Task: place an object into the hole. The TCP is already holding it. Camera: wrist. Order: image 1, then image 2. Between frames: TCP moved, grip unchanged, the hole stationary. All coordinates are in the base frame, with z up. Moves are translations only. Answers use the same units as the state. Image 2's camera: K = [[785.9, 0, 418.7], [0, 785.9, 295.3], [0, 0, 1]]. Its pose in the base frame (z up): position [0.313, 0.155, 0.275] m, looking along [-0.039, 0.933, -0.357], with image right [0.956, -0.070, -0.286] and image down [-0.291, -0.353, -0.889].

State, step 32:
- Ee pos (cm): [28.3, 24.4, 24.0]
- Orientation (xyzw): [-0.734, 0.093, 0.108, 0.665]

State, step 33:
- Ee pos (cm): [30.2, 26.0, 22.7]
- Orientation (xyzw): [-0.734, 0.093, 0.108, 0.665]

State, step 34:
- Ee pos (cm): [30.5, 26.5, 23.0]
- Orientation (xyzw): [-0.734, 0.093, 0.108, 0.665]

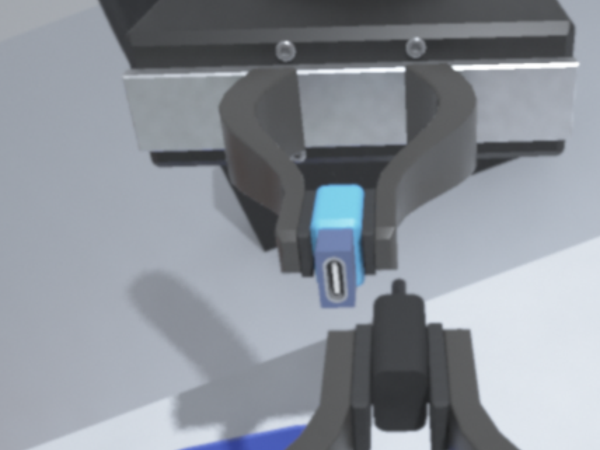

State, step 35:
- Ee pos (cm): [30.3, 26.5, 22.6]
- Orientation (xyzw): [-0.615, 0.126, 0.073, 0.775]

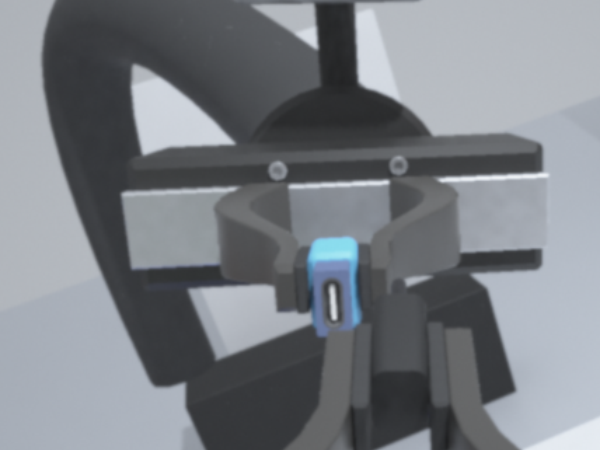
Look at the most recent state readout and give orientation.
[-0.615, 0.126, 0.073, 0.775]
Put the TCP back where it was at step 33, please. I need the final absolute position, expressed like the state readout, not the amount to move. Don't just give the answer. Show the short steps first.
Now at [30.3, 26.5, 22.6]
Move by [-0.1, -0.5, 0.1]
x: 30.3 - 0.1 = 30.2
y: 26.5 - 0.5 = 26.0
z: 22.6 + 0.1 = 22.7
Answer: [30.2, 26.0, 22.7]
